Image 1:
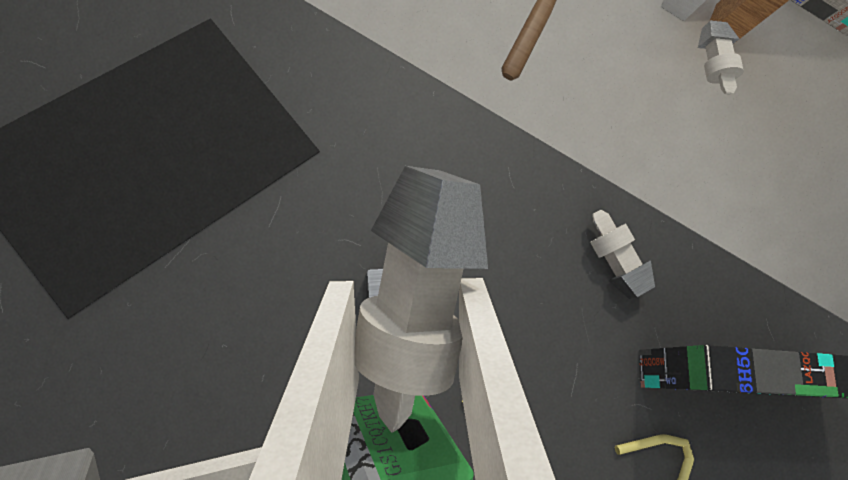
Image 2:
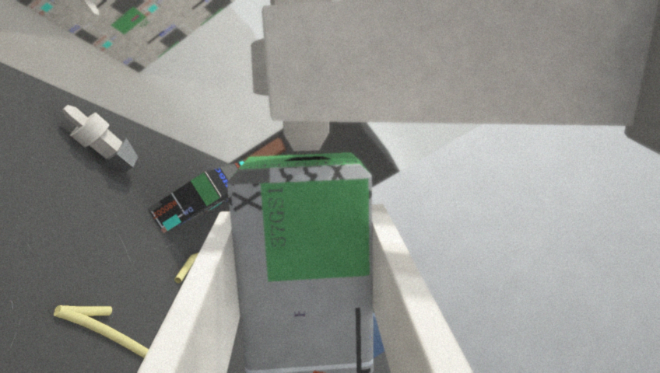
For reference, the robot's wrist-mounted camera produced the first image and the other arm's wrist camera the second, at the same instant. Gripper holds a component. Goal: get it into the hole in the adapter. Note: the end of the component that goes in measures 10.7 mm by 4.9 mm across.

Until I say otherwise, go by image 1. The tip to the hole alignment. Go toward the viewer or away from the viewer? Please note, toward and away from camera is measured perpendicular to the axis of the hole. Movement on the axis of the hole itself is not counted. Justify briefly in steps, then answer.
Image 1: tip at (390, 422), hole at (411, 431)
Image 2: tip at (305, 150), hole at (307, 158)
Let g be the gap along the axis, d the offset away from image 1's camera, and s the offset to the right in image 1
s ≈ -4.6 mm
In image 1 it looks 1.4 mm out along the axis: 0.81 g + 0.59 d + 0.01 s = 1.4
In image 2 it looks -0.4 mm across the axis (right is positive): -0.93 d + 0.36 s = -0.4
Solving: g = 2.8 mm, d = -1.4 mm
Answer: away
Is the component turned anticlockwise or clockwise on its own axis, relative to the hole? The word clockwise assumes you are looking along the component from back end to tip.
anticlockwise
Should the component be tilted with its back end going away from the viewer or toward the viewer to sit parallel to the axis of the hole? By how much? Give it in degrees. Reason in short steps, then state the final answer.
If it were straight, the component would be seen about 55° from end-on
It's seen about 57° from end-on
Its back end leans 57 - 55 = 2° away from the viewer, so its tip points toward the viewer
Answer: toward, 2 degrees
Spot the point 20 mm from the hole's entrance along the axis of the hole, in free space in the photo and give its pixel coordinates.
(418, 346)
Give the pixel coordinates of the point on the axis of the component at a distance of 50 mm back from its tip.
(438, 190)
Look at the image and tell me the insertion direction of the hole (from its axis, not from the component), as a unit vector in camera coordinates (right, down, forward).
[-0.07, 0.96, 0.27]
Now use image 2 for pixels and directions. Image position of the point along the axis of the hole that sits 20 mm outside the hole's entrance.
(303, 75)
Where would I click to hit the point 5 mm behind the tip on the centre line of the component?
(304, 129)
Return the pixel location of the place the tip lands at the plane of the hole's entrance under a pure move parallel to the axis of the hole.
(306, 161)
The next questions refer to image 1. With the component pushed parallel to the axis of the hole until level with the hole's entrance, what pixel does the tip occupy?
(389, 434)
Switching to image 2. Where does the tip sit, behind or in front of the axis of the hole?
in front
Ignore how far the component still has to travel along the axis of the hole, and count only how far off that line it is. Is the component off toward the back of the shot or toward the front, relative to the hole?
Toward the front
